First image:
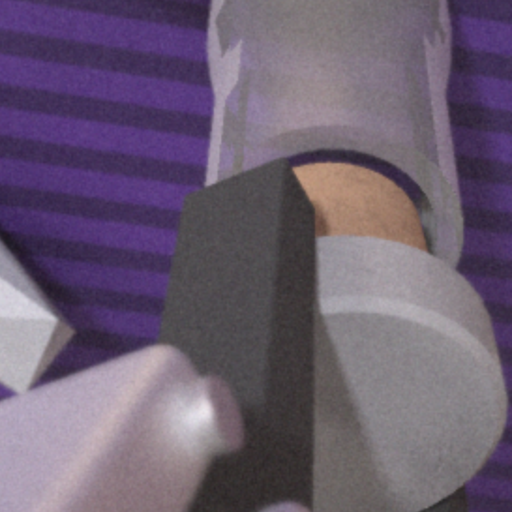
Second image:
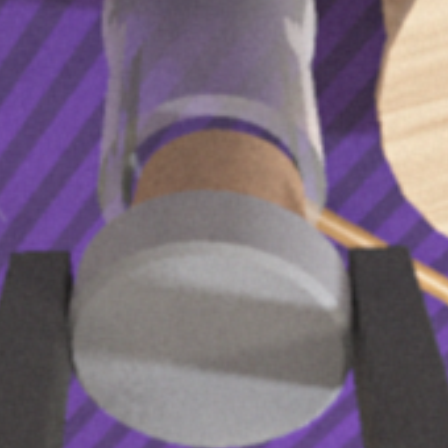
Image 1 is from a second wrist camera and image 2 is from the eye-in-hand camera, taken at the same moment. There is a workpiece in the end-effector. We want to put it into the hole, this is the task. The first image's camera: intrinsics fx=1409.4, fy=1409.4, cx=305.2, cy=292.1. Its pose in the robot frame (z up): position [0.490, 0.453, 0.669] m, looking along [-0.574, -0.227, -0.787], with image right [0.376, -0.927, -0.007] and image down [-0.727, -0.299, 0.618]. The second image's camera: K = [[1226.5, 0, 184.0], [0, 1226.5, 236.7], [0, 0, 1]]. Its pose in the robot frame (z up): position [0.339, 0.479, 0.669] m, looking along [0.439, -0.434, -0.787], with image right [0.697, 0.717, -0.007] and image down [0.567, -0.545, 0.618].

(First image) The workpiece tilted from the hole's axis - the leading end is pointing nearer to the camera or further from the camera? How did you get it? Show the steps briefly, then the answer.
If it were straight, the workpiece would be seen about 36° from end-on
It's seen about 39° from end-on
Its back end leans 39 - 36 = 3° further from the camera, so its leading end points nearer to the camera
=> Nearer

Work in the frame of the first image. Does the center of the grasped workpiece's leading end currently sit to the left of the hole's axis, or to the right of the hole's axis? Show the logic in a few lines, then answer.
Leading end at (325, 241), hole at (332, 237)
Gap along the axis ≈ 1.9 mm
Pushed straight in, it lands at (325, 231)
Its miss has a component of 6.7 px to the left
Scale that way ≈ 9.11 px/mm
Offset = 6.7 / 9.11 = 0.7 mm
=> Left

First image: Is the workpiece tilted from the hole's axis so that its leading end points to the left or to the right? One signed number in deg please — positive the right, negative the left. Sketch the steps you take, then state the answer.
Leading end at (325, 241)
20 mm back along its center line: (337, 369)
If it were straight, that would be at (326, 362)
The difference has a component of 10.9 px to the right
At about 10.24 px/mm, that's 10.9 / 10.24 = 1.1 mm
Its back end leans asin(1.1 / 20) = 3° that way, so its leading end points to the left
=> -3

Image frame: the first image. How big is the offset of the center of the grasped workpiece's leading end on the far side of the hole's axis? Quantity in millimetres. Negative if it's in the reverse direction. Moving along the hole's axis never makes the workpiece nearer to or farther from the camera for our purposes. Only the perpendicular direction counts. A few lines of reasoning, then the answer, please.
The first image: leading end at (325, 241), hole at (332, 237)
The second image: leading end at (220, 198), hole at (211, 192)
Let g be the gap along the axis, d the offset away from the first image's camera, and s the offset to the right in the first image
s ≈ -0.7 mm
In the first image it looks 0.4 mm out along the axis: 0.59 g + 0.81 d = 0.4
In the second image it looks 0.8 mm out along the axis: 0.59 g - 0.33 d + 0.74 s = 0.8
Solving: g = 1.8 mm, d = -0.8 mm
=> -0.8
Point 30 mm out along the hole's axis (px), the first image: (334, 426)
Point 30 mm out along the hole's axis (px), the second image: (214, 356)
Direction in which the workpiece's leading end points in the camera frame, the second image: [0.07, -0.64, 0.77]
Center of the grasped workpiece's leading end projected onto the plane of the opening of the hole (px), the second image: (220, 190)
